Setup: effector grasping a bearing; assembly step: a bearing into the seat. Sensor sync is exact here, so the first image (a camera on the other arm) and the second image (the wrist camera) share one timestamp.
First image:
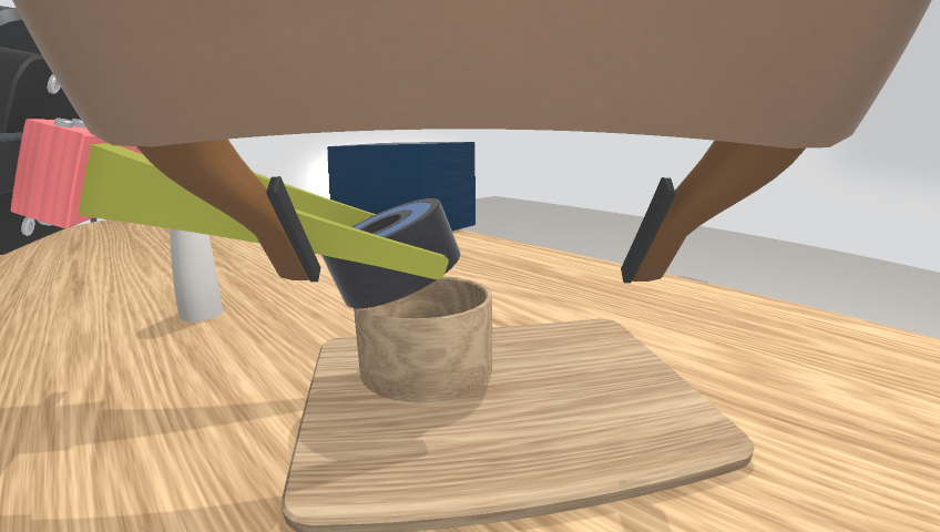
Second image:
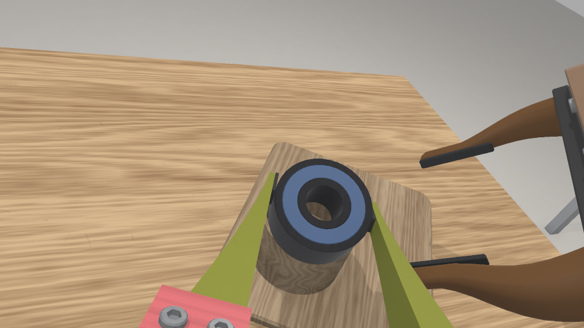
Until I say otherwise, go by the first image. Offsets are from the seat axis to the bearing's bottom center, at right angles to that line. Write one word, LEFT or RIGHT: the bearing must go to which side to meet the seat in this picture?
RIGHT

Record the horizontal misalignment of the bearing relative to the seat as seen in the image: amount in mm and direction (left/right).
6 mm left

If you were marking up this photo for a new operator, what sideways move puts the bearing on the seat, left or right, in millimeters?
Right, 6 mm

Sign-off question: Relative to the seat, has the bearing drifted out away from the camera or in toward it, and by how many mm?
In toward the camera, 1 mm

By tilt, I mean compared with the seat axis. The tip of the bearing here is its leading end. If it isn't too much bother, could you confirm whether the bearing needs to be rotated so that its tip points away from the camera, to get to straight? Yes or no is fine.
No

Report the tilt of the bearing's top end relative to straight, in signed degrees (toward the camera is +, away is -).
+3°

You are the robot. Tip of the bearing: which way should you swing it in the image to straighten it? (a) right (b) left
b

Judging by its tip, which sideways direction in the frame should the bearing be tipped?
Left

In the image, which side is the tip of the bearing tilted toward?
Right
